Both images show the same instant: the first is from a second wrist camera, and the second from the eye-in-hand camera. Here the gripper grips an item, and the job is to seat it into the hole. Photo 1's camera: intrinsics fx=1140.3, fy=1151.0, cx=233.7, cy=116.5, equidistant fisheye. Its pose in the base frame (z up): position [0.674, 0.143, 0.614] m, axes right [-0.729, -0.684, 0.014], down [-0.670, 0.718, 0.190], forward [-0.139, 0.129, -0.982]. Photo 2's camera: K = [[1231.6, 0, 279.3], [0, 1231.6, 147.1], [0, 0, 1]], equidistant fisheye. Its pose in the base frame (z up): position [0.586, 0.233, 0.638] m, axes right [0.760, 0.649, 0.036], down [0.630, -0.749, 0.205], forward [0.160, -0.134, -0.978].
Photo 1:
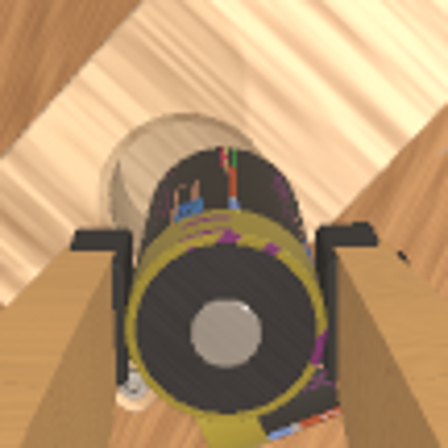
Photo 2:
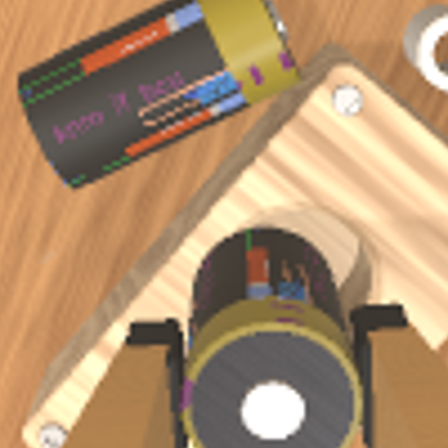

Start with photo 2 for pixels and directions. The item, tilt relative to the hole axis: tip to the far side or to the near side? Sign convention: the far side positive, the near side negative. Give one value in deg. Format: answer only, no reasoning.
0
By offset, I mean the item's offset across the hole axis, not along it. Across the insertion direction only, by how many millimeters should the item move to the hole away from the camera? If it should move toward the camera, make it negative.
+2 mm
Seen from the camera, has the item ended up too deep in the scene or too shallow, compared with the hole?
Too shallow
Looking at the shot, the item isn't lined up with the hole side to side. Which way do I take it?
Right
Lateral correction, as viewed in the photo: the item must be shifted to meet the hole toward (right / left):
Right
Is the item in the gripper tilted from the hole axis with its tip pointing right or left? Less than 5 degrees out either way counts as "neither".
neither
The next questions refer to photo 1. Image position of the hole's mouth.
(186, 202)
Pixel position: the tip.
(224, 221)
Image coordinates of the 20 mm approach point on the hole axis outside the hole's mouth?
(182, 235)
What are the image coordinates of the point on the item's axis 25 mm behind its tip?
(224, 268)
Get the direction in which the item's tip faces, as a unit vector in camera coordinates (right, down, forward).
[-0.01, -0.19, 0.98]
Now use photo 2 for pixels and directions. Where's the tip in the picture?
(264, 295)
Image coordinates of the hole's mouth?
(298, 284)
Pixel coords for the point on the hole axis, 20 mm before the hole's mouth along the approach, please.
(304, 321)
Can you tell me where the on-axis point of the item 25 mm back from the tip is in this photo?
(267, 344)
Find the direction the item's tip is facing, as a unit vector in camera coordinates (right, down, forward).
[-0.04, -0.21, 0.98]
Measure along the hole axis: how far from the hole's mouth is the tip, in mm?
Unclear from this far: about 0 to 15 mm. A closer look would help.
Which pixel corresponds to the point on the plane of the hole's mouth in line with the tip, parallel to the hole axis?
(263, 280)
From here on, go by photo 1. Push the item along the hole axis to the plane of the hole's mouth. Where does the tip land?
(223, 208)
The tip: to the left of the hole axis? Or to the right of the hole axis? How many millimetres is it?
7 mm right
